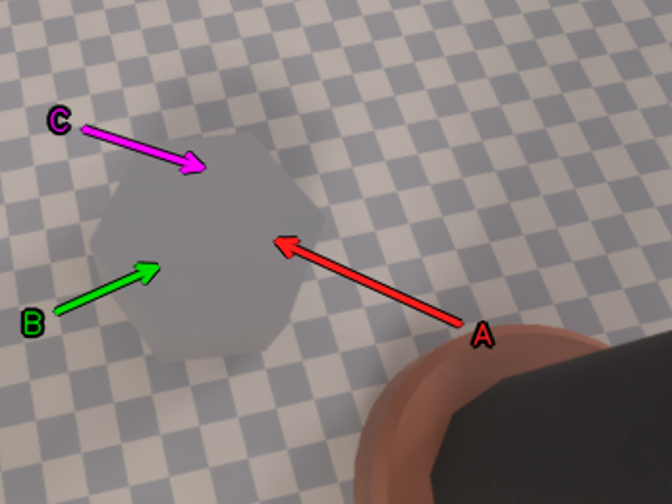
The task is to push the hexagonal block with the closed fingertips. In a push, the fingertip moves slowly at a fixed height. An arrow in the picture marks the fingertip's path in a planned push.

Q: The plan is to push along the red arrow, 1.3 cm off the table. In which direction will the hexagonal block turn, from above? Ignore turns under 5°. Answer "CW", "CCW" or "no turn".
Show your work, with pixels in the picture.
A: The push goes from (459, 323) to (278, 241).
In the picture, it goes mostly left.
The center of mass is at (204, 251). Projected to the push's height, it's at (203, 256).
The push's line passes above the center of mass.
Pushing left, above the center of mass, turns it counterclockwise.
Answer: CCW
